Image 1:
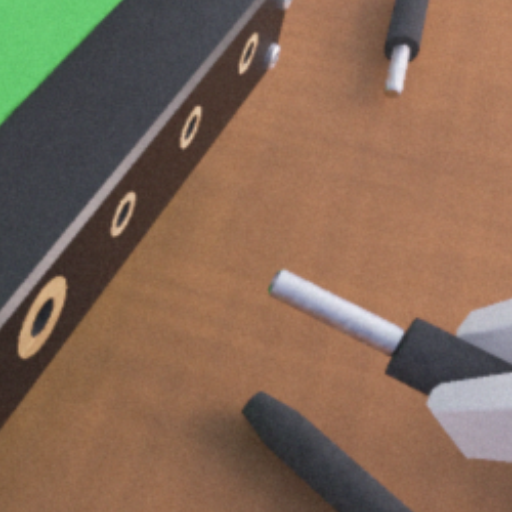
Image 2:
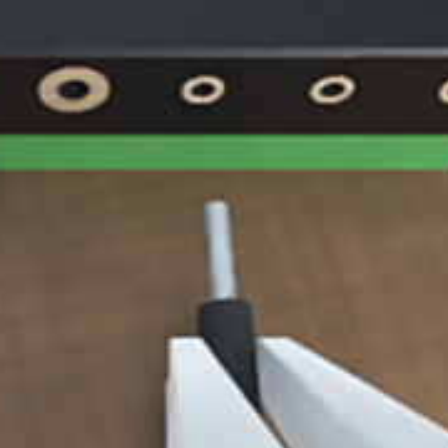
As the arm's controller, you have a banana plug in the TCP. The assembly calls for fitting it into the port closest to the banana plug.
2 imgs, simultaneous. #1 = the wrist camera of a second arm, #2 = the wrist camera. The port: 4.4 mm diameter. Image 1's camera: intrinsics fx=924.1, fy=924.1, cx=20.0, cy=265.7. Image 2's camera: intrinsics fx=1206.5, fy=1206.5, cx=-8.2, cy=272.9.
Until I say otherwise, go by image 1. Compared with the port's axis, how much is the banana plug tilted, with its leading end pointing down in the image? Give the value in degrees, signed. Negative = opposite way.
-3
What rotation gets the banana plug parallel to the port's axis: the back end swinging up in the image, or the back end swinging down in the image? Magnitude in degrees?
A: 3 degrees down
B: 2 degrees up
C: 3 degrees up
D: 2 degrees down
C
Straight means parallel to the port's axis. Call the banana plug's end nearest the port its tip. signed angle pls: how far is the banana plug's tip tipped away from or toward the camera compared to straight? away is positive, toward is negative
-4°
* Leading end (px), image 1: (272, 280)
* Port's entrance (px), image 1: (123, 214)
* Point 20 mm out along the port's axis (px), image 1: (253, 271)
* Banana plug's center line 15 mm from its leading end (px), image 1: (378, 334)
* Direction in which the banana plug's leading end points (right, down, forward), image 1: [-0.84, -0.46, 0.29]
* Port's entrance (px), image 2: (203, 89)
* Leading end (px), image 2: (215, 204)
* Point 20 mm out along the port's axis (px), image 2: (213, 189)
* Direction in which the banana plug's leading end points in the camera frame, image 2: [0.00, -0.91, 0.41]
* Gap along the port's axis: 22.8 mm
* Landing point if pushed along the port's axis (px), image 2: (202, 90)
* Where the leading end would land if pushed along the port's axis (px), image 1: (123, 214)
